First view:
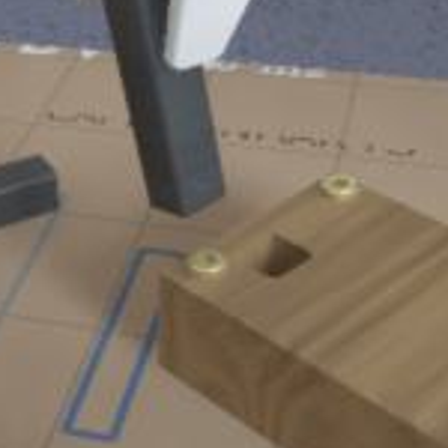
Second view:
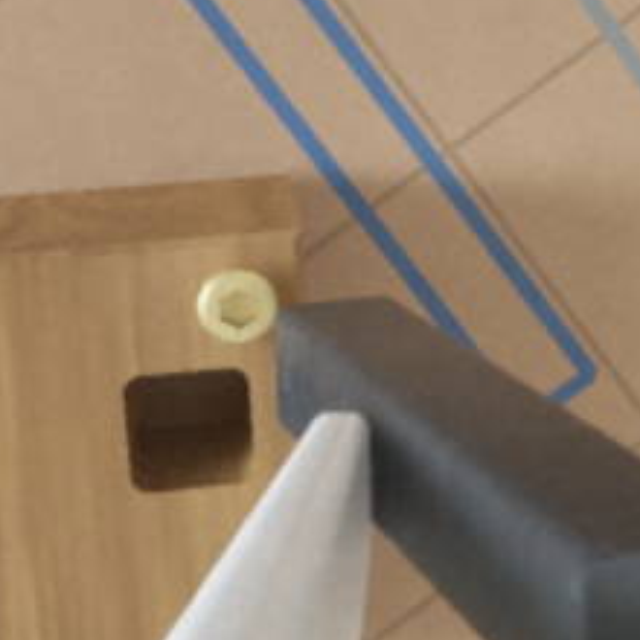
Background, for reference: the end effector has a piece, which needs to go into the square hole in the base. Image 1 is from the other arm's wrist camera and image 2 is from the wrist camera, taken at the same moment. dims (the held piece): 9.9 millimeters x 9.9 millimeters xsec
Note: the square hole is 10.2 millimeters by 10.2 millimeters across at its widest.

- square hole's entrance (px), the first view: (271, 254)
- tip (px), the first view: (188, 198)
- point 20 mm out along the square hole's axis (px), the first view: (279, 149)
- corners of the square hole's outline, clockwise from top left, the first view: (227, 254), (269, 230), (316, 255), (274, 280)
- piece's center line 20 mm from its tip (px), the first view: (164, 87)
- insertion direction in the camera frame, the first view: [0.06, 0.80, 0.59]
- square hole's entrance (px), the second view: (189, 430)
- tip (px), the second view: (338, 363)
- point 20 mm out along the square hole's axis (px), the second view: (186, 531)
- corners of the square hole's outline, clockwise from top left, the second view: (120, 377), (248, 365), (256, 482), (131, 495)
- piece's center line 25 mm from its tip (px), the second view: (439, 446)
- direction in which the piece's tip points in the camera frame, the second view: [-0.36, -0.09, 0.93]
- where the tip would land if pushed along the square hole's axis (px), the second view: (331, 328)
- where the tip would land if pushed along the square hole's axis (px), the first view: (187, 243)

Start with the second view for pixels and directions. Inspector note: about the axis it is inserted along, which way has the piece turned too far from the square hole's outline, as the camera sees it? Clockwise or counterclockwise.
clockwise

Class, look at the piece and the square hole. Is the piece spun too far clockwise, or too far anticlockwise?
clockwise

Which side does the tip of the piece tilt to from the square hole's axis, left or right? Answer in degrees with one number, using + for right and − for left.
-11

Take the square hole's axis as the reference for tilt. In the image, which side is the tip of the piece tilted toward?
Left

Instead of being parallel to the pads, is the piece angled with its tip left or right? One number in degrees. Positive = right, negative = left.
-21

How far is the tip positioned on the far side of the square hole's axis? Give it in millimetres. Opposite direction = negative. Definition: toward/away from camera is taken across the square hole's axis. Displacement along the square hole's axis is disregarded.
-7.5

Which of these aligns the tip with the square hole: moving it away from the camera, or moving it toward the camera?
away

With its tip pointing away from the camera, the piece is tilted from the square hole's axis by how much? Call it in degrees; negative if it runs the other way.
5

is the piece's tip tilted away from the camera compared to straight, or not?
yes

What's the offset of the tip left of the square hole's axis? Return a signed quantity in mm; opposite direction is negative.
-12.1

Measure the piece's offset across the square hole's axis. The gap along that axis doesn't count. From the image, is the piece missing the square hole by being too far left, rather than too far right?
No

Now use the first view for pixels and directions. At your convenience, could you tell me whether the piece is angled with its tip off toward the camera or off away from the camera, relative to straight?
Toward

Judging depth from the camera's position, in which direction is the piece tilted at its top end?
Away from the camera's position
